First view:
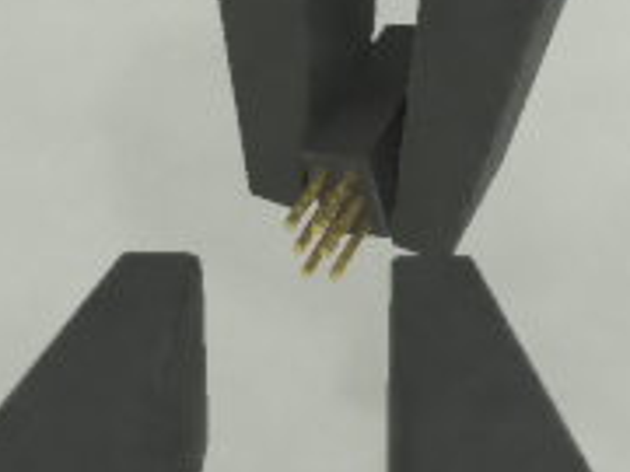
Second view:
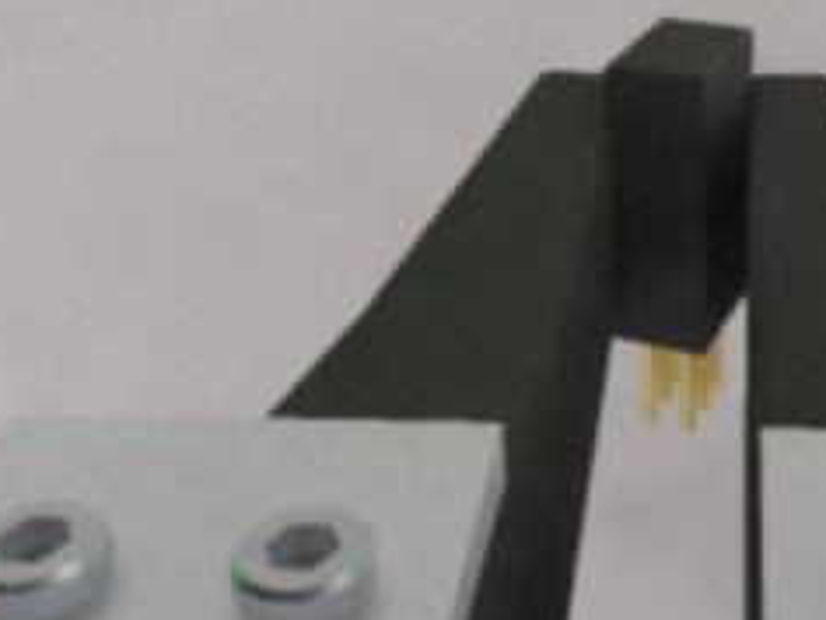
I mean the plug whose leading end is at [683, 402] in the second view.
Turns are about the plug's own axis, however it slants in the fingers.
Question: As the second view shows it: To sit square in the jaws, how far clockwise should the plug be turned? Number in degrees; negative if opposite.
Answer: -19
